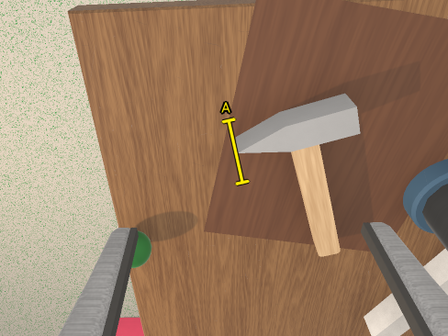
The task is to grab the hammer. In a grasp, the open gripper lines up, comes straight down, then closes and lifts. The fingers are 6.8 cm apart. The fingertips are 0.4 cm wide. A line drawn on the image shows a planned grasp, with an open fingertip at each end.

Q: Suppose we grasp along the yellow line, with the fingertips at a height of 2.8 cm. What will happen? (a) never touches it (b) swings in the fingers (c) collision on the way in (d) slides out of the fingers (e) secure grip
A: a
